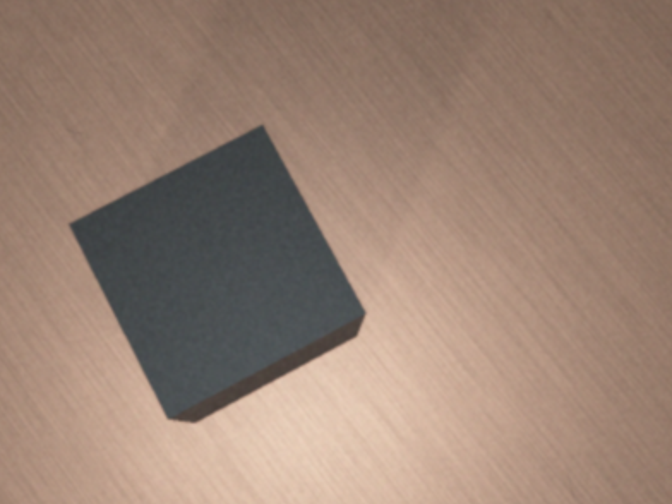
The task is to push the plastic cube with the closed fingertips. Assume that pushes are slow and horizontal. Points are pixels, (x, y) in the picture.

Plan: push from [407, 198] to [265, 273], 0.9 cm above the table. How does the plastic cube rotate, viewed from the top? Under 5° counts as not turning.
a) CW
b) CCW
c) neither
c
